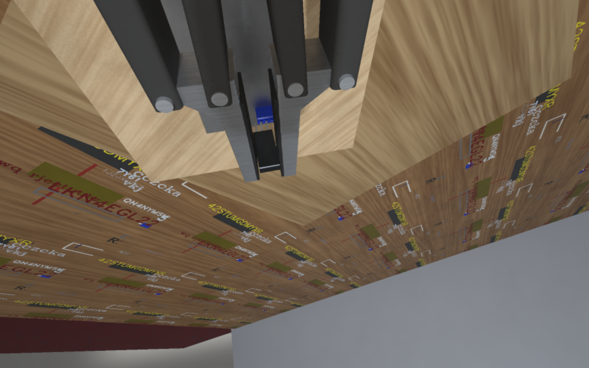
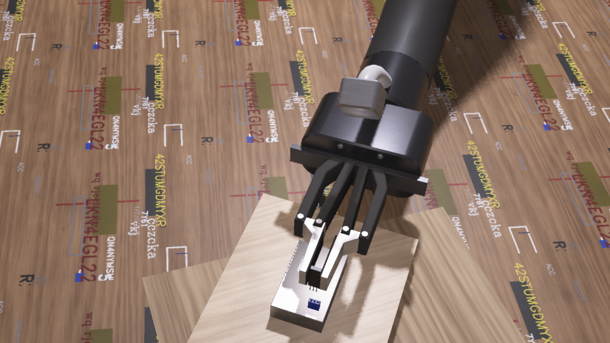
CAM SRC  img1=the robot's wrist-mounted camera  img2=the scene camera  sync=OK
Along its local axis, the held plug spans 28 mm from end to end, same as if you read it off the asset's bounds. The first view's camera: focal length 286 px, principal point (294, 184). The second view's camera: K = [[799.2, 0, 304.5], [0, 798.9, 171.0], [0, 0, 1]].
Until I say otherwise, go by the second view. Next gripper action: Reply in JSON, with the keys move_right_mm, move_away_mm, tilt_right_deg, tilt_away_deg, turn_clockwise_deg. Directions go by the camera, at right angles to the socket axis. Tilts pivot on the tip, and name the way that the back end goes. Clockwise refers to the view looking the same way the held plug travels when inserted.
{"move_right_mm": 2.2, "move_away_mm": -5.4, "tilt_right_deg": 0, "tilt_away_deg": 0, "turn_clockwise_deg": 0}
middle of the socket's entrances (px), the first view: (266, 120)
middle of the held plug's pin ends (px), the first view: (260, 122)
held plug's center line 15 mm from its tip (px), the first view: (265, 146)
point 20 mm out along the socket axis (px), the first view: (273, 151)
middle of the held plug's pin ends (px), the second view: (313, 290)
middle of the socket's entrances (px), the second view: (314, 301)
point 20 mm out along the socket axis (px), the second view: (316, 285)
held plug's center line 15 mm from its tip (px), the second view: (314, 279)
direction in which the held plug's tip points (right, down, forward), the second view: [-0.07, 0.69, 0.72]
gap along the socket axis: 5.8 mm
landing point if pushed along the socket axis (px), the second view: (312, 295)
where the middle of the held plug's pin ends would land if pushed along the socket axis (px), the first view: (258, 113)
